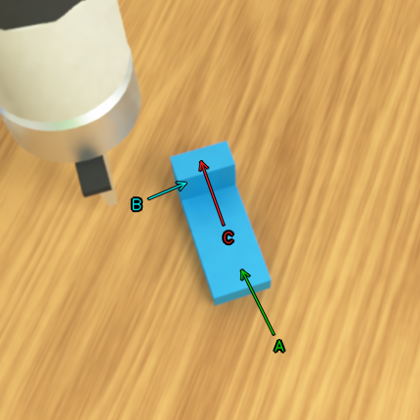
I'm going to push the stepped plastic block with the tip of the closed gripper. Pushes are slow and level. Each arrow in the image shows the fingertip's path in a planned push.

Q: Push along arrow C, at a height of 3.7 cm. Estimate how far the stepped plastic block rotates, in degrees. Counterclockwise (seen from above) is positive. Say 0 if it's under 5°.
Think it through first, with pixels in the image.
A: The push goes from (223, 224) to (201, 161).
In the image, it goes mostly up.
The center of mass is at (216, 216). Projected to the push's height, it's at (215, 202).
The push's line passes through the center of mass.
Pushing up, through the center of mass, slides it with almost no turn.
Answer: 0
